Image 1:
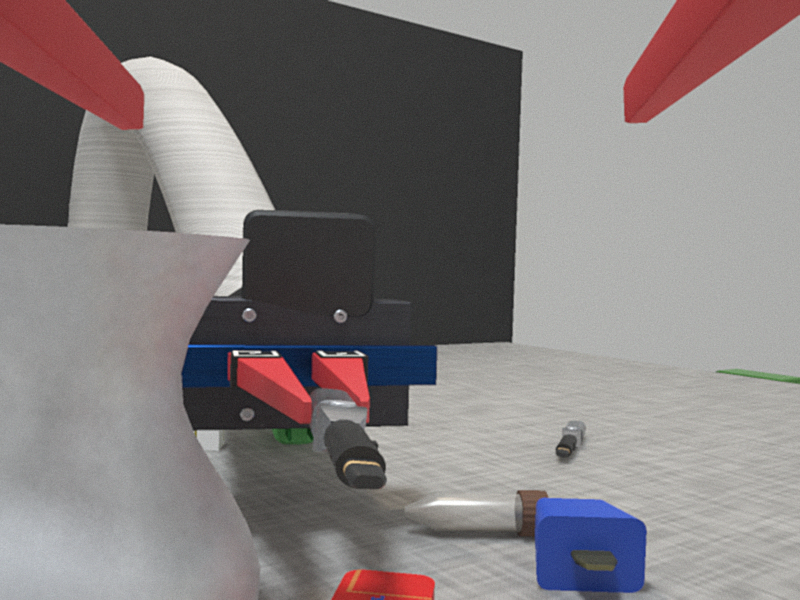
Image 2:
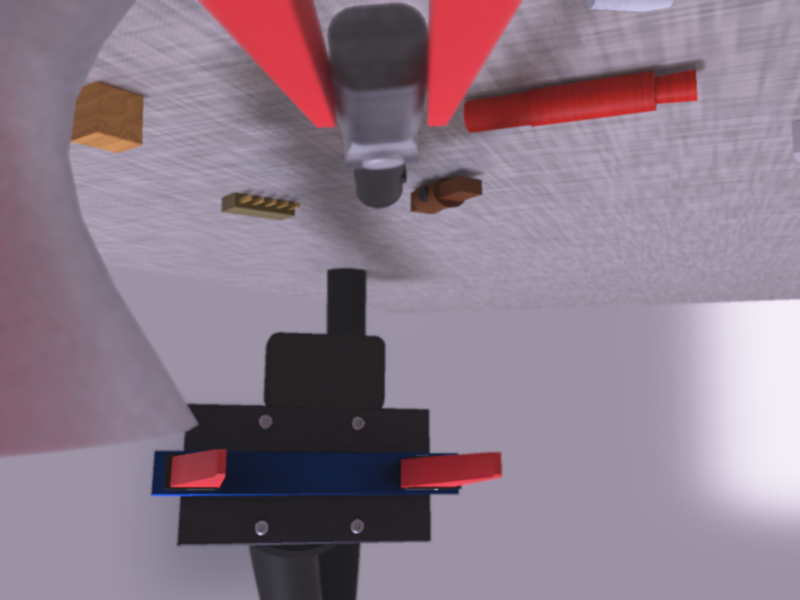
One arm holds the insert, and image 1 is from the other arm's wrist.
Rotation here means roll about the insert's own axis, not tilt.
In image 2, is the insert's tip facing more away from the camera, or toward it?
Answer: away
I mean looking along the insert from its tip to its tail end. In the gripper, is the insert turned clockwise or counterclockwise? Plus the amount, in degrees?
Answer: clockwise, 5.6°
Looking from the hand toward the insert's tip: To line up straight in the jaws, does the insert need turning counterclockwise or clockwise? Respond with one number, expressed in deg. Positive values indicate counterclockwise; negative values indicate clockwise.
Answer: -5.6
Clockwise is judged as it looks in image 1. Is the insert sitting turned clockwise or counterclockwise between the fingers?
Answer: clockwise
